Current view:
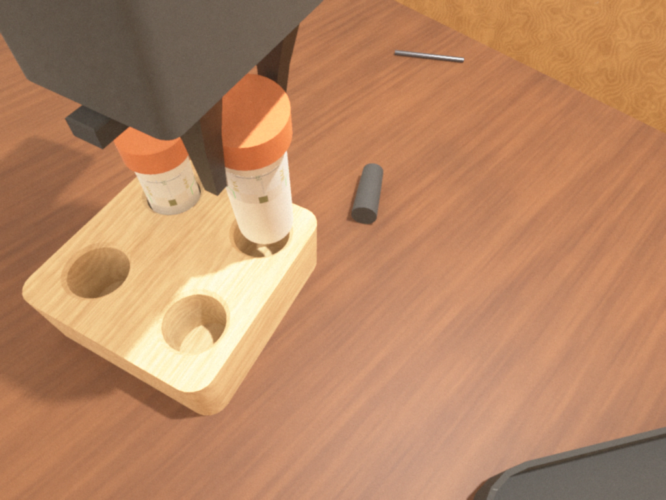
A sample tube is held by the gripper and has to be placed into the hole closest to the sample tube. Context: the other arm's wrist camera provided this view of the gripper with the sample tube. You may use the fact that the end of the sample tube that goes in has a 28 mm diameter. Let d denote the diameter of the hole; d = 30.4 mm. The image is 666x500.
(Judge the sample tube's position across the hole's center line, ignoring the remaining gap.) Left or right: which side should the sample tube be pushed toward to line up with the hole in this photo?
left
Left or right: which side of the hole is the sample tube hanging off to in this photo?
right
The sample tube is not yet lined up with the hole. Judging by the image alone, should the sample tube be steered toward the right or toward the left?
Toward the left
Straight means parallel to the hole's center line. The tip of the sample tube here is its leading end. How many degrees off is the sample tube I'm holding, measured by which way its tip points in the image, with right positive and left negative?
2°
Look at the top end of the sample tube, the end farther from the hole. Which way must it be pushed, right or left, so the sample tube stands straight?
Right
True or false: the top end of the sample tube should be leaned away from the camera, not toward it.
True
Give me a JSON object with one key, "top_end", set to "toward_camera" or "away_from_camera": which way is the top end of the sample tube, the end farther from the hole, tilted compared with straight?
{"top_end": "toward_camera"}
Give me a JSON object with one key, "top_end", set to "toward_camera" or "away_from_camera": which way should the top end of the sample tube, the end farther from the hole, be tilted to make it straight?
{"top_end": "away_from_camera"}
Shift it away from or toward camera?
Away
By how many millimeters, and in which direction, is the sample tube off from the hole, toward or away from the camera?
4 mm toward the camera
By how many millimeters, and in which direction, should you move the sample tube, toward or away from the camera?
4 mm away from the camera
